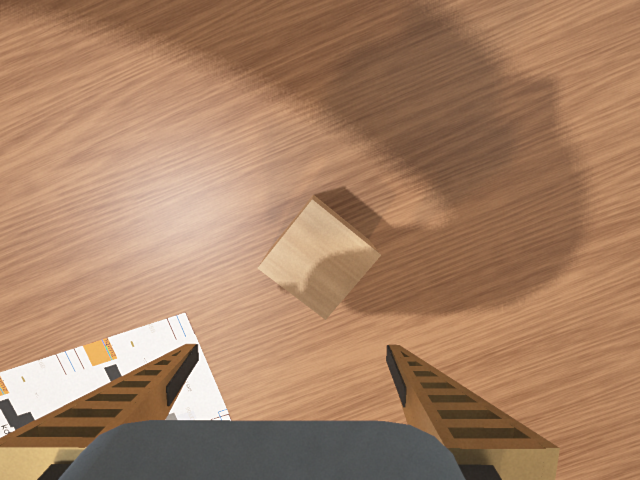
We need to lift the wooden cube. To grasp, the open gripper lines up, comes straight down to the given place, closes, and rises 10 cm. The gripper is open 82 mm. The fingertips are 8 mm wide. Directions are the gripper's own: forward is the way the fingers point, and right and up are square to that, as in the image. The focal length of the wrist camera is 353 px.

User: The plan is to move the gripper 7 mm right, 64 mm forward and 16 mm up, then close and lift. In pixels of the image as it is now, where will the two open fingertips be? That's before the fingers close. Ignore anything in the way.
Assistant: [244, 276] and [378, 277]

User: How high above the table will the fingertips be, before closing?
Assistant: 15 mm

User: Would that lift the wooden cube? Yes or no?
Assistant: No

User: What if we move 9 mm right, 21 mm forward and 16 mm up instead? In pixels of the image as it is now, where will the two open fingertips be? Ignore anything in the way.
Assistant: [230, 300] and [398, 301]

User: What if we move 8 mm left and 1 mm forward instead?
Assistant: [181, 350] and [367, 351]

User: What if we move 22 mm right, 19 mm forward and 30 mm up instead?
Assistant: [254, 273] and [426, 274]

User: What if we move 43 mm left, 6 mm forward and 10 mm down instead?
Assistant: [109, 365] and [289, 366]

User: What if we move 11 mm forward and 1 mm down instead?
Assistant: [206, 342] and [381, 343]

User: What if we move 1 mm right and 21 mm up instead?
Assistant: [199, 305] and [391, 306]

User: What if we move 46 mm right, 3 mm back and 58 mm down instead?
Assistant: [303, 472] and [481, 472]

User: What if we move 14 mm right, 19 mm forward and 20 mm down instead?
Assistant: [242, 371] and [406, 372]
